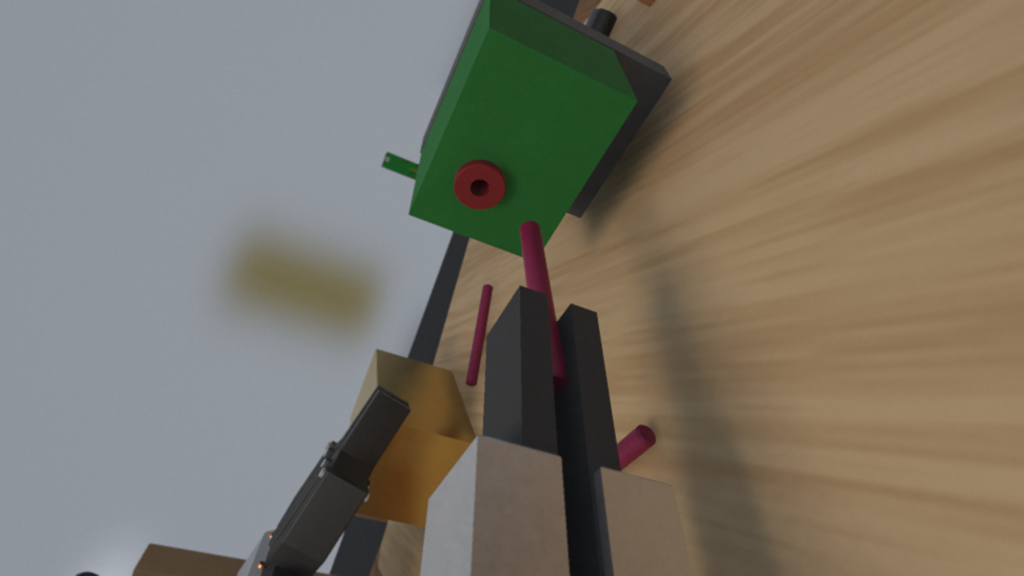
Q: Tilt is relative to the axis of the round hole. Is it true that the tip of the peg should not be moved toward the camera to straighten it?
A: No
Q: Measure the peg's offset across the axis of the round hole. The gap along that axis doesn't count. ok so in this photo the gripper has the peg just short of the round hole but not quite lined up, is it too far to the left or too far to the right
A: too far to the right
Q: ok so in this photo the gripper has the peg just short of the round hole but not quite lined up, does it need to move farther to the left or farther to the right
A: farther to the left
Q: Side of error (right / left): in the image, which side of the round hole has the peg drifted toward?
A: Right
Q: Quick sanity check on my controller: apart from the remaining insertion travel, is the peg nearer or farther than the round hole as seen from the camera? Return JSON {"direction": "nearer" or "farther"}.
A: {"direction": "farther"}
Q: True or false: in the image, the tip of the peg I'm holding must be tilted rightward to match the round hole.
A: True
